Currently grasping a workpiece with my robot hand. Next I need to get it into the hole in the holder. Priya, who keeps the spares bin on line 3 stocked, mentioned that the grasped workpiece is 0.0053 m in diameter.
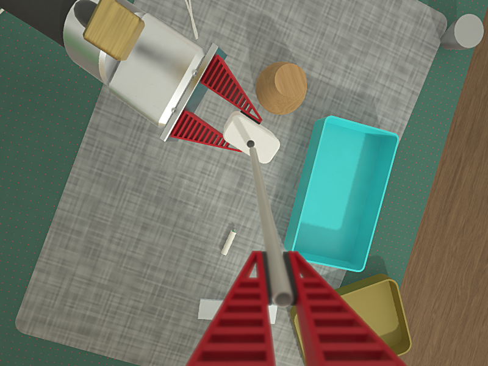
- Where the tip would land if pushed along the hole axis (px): [252, 149]
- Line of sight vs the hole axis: 12°
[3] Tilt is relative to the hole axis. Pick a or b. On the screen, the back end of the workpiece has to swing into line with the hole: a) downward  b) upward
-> b
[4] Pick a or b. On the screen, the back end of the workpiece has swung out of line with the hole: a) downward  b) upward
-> a
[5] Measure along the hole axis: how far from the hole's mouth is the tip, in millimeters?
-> Hard to tell when looking along the axis: roughly 0 to 10 mm. A side view would help.
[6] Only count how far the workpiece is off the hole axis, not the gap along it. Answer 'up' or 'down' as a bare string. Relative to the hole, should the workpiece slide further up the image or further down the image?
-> up
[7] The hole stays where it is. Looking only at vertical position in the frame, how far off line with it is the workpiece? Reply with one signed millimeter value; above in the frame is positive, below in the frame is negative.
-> -3.8 mm
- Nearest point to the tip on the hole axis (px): [251, 145]
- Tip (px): [252, 150]
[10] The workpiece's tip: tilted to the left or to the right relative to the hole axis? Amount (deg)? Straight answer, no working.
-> Right, 1°
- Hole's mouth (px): [250, 144]
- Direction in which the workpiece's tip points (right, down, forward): [-0.03, -0.36, 0.93]
